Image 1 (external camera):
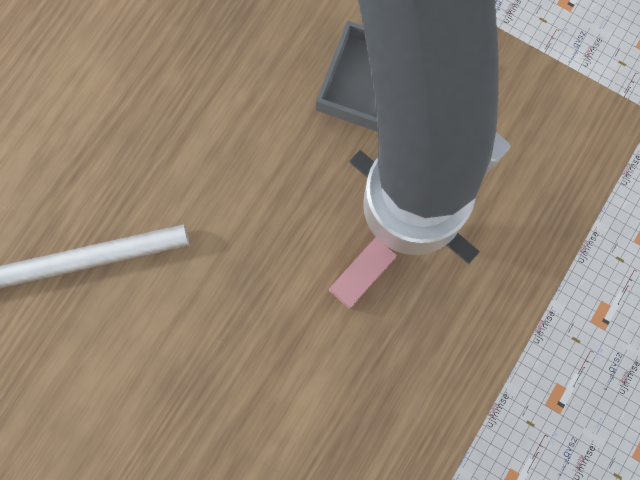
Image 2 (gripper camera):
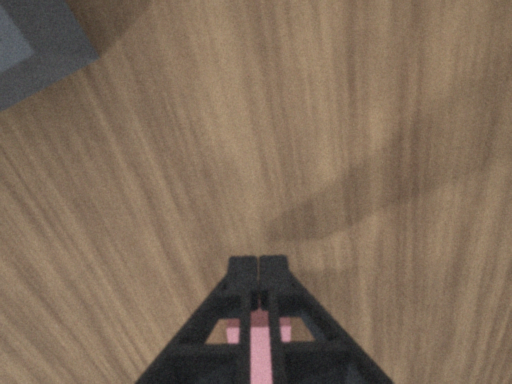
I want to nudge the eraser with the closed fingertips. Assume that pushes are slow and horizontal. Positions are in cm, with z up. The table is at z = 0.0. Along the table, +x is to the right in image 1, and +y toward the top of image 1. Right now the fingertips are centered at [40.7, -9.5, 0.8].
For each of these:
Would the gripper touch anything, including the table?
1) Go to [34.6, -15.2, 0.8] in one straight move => Yes.
